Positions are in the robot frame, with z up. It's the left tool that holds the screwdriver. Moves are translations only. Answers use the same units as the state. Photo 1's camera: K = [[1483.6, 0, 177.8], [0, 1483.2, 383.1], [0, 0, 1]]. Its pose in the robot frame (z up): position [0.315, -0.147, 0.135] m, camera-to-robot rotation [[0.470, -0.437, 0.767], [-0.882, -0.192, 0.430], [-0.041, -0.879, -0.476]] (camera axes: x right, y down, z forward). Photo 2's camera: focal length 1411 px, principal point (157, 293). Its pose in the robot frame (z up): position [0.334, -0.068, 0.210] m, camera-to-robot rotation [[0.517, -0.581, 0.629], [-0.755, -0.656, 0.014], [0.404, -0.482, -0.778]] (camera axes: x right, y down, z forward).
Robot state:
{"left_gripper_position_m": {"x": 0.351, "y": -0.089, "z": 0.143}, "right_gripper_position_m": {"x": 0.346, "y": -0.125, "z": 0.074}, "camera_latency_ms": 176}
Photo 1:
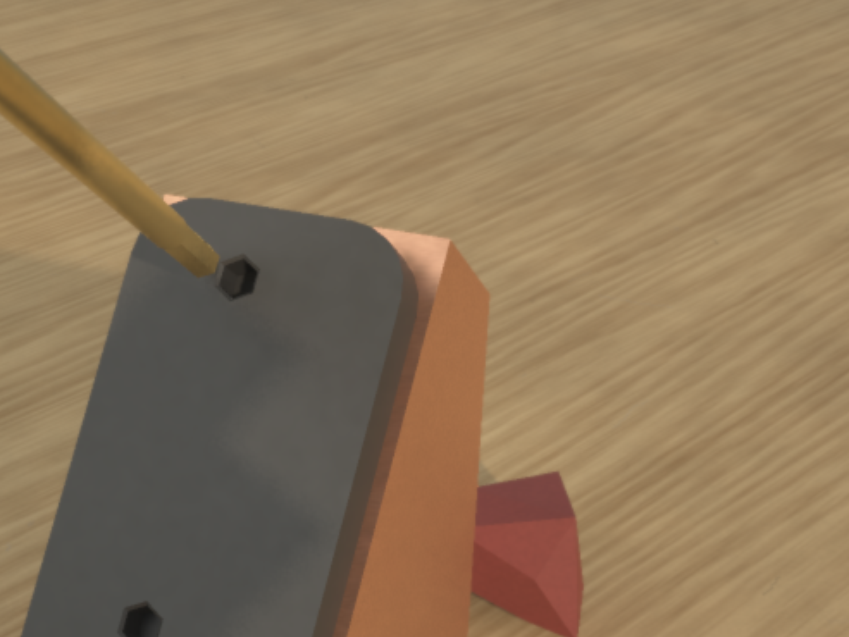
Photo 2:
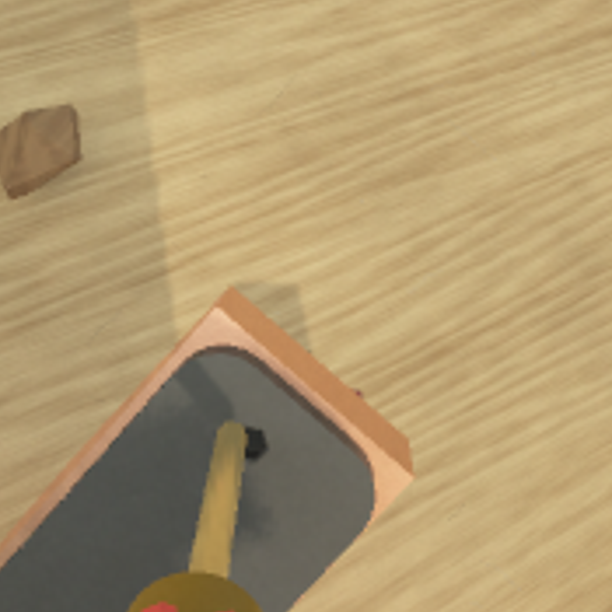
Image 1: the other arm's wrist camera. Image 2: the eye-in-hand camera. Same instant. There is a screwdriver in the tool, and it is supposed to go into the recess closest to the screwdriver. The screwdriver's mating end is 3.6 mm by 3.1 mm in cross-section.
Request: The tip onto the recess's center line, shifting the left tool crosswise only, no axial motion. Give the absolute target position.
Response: {"x": 0.351, "y": -0.092, "z": 0.143}
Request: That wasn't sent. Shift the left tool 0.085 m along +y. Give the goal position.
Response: {"x": 0.351, "y": -0.004, "z": 0.143}
